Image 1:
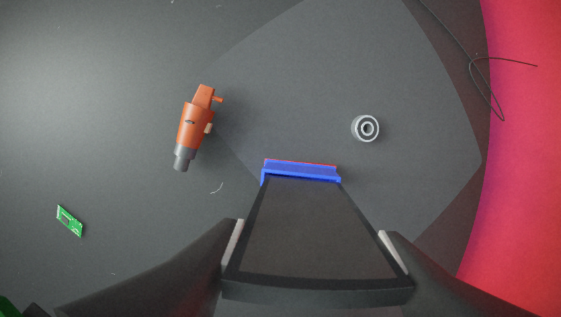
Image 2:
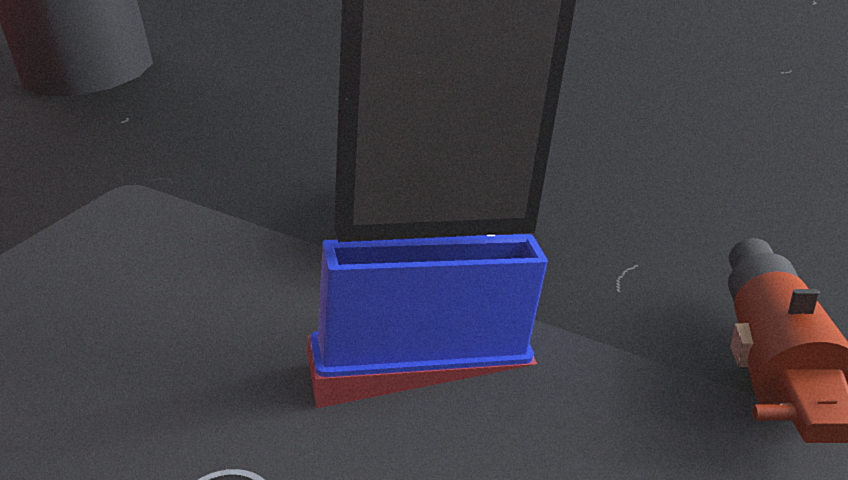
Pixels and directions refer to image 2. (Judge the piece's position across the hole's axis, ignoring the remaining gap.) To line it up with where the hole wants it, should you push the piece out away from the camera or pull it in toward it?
Push out

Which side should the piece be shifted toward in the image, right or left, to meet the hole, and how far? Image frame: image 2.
Right, 0.8 mm
